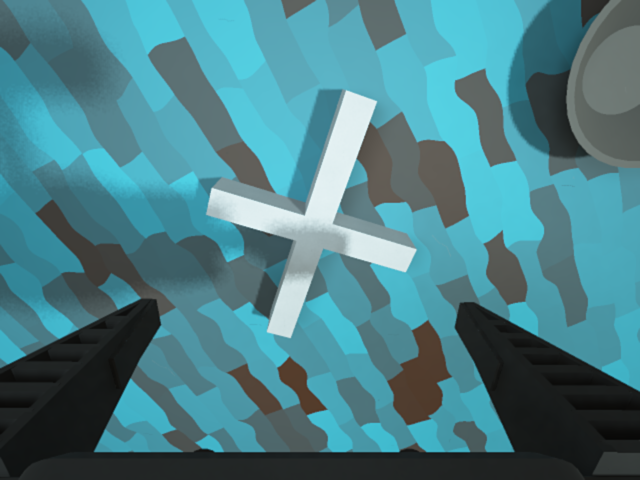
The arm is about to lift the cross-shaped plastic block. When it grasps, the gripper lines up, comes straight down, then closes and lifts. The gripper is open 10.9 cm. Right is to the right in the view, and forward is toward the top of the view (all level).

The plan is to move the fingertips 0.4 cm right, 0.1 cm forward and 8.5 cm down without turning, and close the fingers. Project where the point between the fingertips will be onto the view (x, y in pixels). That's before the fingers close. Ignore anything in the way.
(317, 225)

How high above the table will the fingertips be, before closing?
1.0 cm

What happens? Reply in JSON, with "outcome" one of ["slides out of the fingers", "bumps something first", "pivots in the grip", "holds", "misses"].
{"outcome": "holds"}
